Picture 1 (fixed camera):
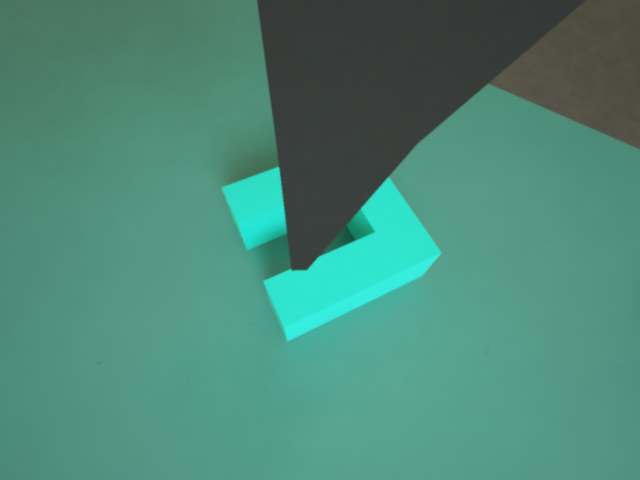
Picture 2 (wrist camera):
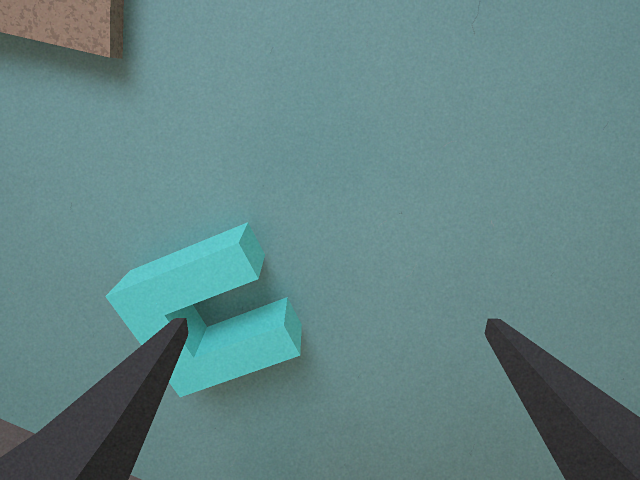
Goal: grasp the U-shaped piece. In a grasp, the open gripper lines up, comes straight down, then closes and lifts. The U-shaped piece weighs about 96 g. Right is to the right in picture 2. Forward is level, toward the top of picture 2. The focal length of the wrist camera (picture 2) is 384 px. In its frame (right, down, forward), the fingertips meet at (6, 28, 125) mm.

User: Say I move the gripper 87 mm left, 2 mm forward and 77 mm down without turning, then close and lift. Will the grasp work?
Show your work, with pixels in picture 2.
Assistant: Open fingertips: (59, 232) and (253, 233)
Their height above the table: 15 mm
Way in: clear.
The fingers overlap it by 13 mm from their tips.
They meet a corner or a slope.
That's too steep for friction to hold.
Answer: No.

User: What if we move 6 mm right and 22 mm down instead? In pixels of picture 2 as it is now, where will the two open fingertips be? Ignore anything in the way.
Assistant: (221, 290) and (478, 291)
